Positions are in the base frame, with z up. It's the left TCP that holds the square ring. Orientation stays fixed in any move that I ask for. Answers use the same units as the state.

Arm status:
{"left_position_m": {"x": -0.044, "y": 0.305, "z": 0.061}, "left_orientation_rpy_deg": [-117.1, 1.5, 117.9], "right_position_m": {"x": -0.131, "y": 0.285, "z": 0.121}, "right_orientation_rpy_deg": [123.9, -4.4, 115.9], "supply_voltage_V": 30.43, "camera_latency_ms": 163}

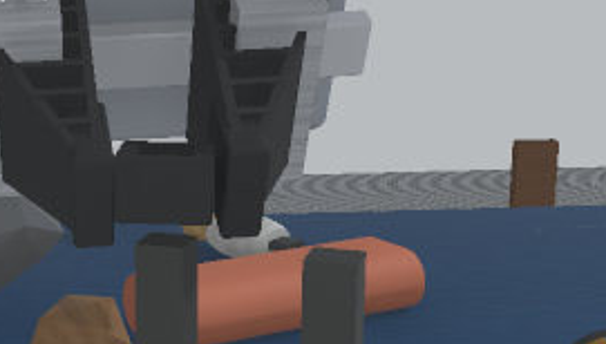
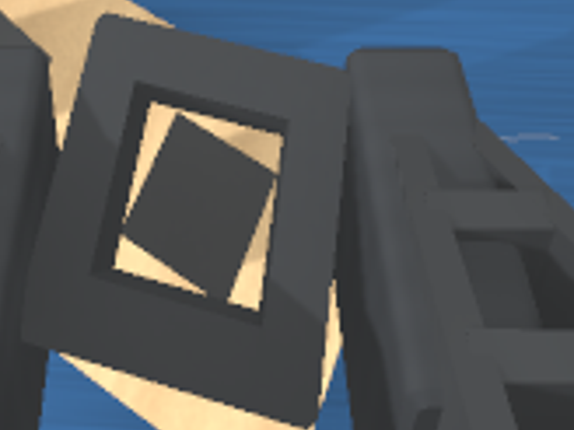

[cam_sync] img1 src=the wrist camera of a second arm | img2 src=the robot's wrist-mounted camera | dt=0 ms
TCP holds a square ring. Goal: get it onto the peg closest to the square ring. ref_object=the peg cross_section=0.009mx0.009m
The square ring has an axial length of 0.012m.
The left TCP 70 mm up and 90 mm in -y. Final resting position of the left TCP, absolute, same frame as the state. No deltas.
{"x": -0.044, "y": 0.215, "z": 0.131}
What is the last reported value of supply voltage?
30.43 V
